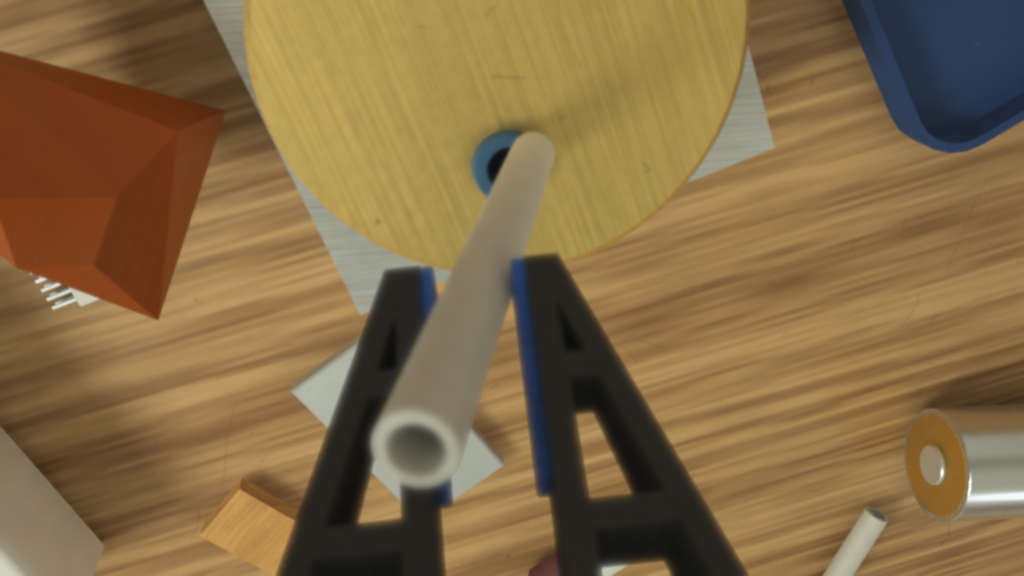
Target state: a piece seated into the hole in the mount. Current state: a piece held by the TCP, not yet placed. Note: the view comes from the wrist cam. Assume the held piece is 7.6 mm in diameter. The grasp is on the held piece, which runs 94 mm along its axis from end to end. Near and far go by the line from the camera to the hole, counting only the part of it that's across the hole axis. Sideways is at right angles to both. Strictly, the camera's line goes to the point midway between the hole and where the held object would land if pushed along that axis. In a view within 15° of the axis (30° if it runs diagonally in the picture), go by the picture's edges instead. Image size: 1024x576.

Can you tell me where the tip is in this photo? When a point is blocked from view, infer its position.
(533, 153)
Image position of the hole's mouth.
(509, 169)
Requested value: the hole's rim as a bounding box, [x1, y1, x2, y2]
[487, 147, 531, 191]
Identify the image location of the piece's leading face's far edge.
(542, 172)
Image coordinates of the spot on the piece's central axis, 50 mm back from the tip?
(492, 256)
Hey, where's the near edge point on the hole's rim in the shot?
(499, 150)
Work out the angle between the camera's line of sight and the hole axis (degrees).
18°
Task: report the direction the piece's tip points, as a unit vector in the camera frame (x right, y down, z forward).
[0.12, -0.39, 0.91]
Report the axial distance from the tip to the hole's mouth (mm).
1.1 mm
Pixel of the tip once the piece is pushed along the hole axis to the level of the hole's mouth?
(532, 151)
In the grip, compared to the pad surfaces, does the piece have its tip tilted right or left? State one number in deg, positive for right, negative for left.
+11
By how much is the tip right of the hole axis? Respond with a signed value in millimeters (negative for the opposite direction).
+5.0
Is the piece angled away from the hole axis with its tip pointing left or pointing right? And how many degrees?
Right, 13°
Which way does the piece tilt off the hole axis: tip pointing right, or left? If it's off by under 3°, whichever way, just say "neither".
Right
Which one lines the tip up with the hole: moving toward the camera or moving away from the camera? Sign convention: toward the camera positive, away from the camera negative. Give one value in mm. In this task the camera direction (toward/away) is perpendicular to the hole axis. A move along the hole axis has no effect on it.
-0.8
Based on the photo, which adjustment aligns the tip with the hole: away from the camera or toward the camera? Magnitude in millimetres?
Away, 0.8 mm
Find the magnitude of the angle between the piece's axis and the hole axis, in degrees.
15°
